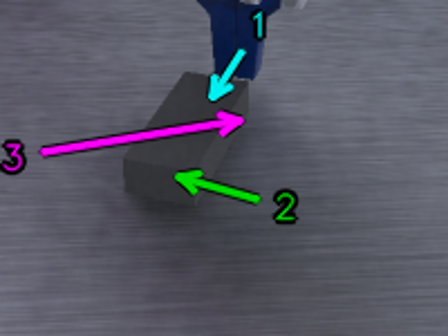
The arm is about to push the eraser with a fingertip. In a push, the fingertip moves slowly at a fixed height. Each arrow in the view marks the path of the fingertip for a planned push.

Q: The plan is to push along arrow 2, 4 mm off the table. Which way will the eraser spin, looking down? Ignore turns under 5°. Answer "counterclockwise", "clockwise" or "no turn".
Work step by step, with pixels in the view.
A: The push goes from (256, 199) to (179, 177).
In the view, it goes mostly left.
The center of mass is at (189, 134). Projected to the push's height, it's at (189, 140).
The push's line passes below the center of mass.
Pushing left, below the center of mass, turns it clockwise.
Answer: clockwise
